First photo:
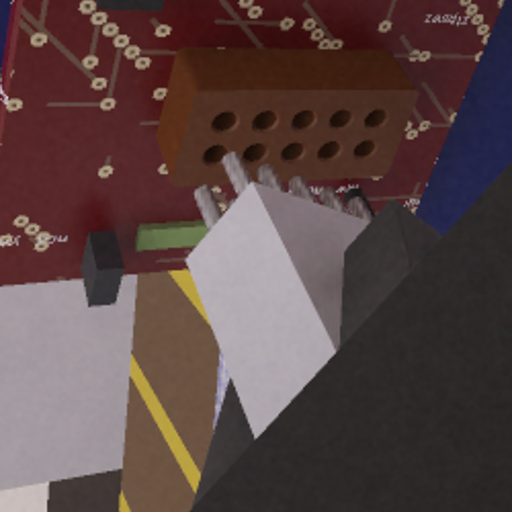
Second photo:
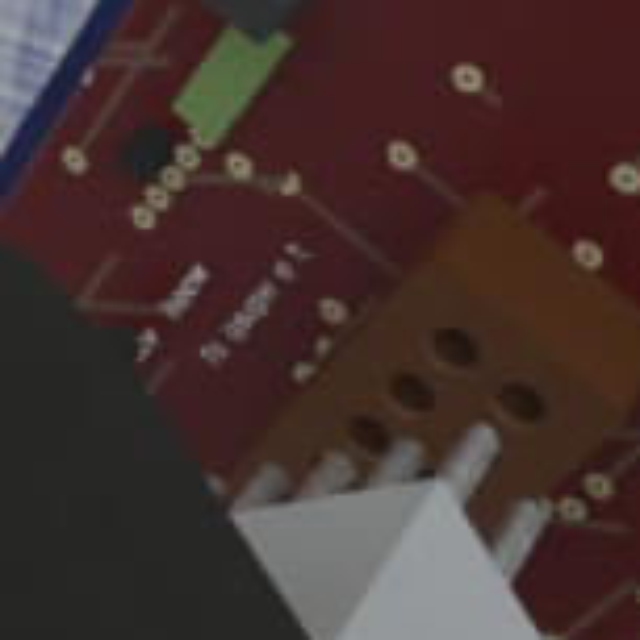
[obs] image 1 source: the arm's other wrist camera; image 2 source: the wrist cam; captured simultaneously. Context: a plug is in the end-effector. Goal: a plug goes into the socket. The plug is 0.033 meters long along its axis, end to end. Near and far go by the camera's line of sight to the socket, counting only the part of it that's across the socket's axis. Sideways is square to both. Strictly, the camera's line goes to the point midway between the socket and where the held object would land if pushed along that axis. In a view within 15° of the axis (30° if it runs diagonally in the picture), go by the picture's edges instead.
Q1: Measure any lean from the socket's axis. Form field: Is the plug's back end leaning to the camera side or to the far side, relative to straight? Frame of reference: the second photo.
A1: The back end leans 3° to the far side.

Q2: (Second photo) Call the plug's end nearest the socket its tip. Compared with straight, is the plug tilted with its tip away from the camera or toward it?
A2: It's tilted with its tip toward the camera.

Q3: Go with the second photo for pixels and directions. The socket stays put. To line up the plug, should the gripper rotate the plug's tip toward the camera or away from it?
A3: Rotate the tip 3° away from the camera.

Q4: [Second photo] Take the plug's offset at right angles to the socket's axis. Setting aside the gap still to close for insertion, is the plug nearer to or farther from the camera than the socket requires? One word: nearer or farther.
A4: nearer

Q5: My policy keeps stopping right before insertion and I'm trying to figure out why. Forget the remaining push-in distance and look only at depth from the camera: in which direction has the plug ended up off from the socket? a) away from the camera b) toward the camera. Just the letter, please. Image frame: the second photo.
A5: b

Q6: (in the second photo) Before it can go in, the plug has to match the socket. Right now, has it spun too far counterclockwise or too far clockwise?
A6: clockwise

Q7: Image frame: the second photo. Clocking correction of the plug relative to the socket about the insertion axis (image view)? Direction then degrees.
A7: CCW 26 deg
